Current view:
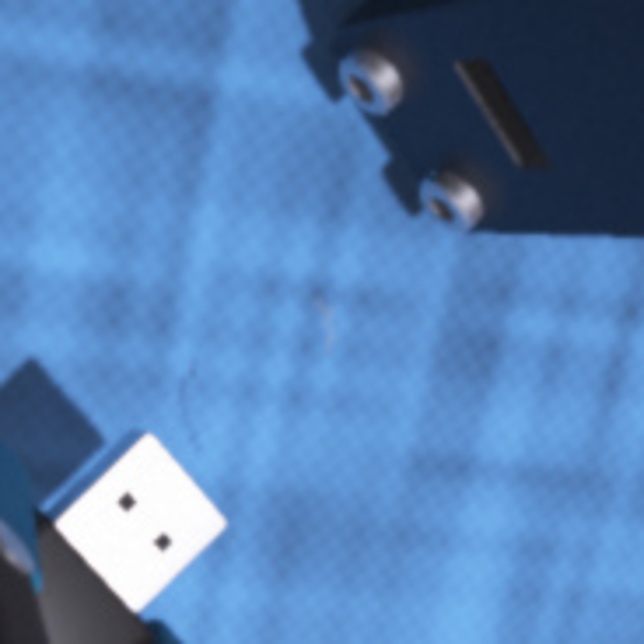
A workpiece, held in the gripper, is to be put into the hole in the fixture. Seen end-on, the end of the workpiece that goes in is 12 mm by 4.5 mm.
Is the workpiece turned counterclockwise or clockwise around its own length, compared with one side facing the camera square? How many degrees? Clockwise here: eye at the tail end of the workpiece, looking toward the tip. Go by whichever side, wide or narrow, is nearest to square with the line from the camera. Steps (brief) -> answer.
Across its tip, its midline runs from [140, 428] to [220, 520]
Square to the camera, that would run from [135, 428] to [226, 521]
So it's rolled about 21° clockwise
=> Clockwise, 21 degrees

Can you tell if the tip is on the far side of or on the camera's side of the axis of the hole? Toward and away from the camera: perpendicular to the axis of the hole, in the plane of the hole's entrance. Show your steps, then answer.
Tip at [181, 474], hole at [503, 115]
Gap along the axis ≈ 42.9 mm
Pushed straight in, it lands at [523, 145]
Its miss has a component of 6.6 px away from the camera
Scale that way ≈ 5.7 px/mm
Offset = 6.6 / 5.7 = 1.2 mm
=> Far side

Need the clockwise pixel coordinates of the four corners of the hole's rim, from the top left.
[452, 62], [485, 57], [554, 168], [521, 170]

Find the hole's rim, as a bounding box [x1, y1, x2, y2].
[452, 57, 554, 170]

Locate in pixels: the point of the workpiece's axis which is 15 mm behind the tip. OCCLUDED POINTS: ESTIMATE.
[64, 588]

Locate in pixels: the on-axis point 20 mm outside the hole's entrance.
[341, 272]

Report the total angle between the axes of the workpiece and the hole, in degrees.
0 degrees
